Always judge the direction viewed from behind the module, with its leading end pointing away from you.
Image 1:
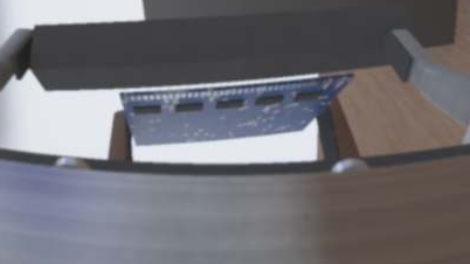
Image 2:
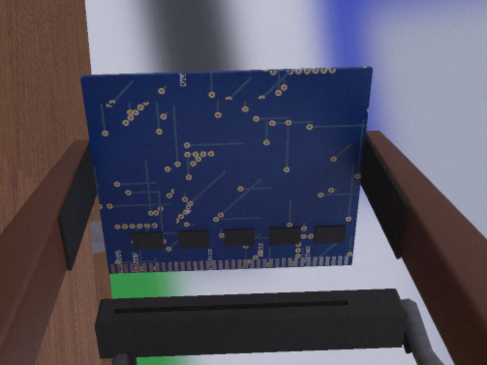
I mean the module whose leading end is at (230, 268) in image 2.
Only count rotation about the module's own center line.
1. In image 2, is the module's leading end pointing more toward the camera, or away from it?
Away
